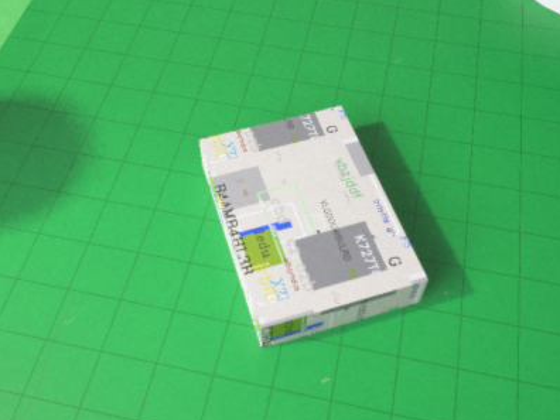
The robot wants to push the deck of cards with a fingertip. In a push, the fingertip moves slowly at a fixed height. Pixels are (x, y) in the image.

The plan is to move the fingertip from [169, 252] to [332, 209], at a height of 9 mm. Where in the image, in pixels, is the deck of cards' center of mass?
[304, 217]

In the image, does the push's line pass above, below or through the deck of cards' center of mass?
Through it

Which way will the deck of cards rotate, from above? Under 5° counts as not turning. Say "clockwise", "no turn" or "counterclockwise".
no turn
